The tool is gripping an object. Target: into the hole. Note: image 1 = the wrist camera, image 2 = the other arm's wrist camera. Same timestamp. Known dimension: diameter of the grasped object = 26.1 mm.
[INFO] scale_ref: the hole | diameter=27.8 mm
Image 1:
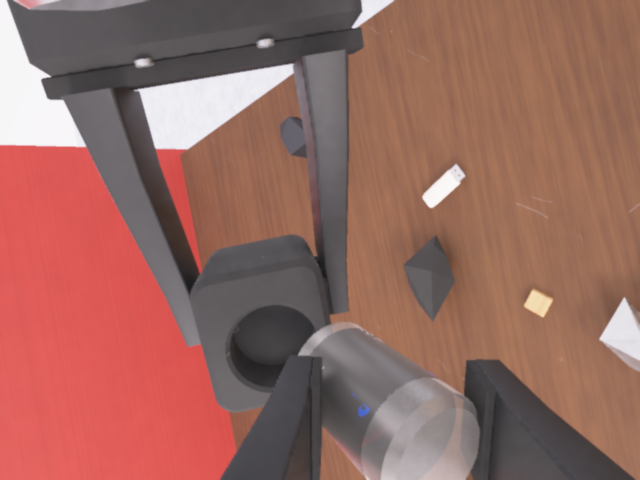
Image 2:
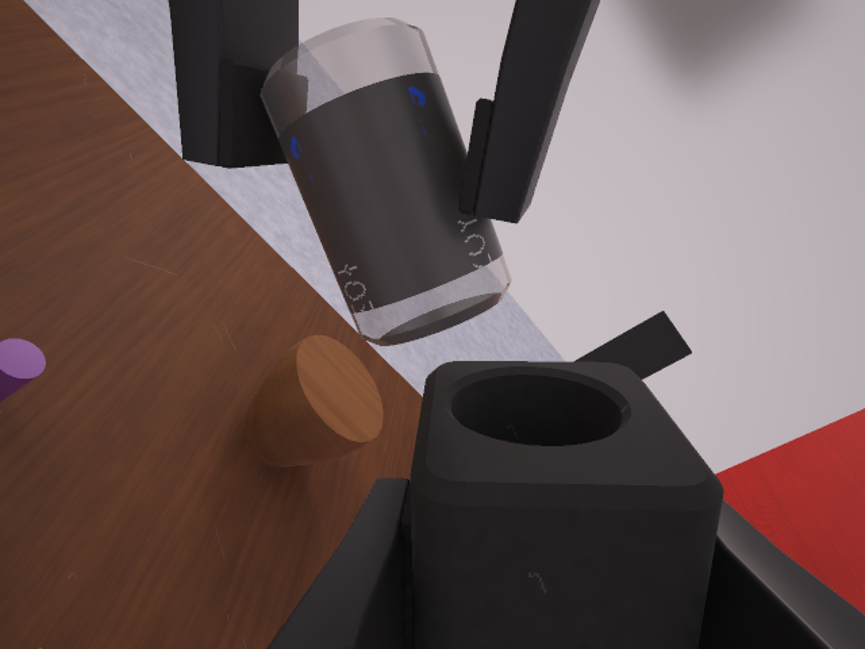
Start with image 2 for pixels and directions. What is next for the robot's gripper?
Tilt the object's tail end 21° right and 5° toward the camera, pivoting on its leading end. Shift the object 16 mm right and 1 mm toward the camera. Then push it straight in.
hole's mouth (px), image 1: [274, 348]
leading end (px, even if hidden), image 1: [331, 363]
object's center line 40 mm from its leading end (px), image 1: [431, 451]
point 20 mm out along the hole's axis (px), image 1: [276, 382]
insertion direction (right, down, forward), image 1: [-0.13, -0.19, 0.97]
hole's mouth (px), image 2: [534, 400]
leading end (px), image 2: [440, 318]
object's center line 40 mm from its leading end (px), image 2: [345, 73]
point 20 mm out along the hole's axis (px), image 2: [540, 281]
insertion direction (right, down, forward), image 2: [0.01, 0.95, 0.30]
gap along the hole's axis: 14 mm
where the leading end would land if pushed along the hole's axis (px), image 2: [440, 394]
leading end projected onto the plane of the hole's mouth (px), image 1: [324, 342]
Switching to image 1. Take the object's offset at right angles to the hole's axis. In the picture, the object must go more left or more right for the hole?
More left
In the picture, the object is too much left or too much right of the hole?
Too much right
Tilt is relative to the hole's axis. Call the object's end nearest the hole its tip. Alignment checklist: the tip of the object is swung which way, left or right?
left
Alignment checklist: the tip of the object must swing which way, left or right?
right
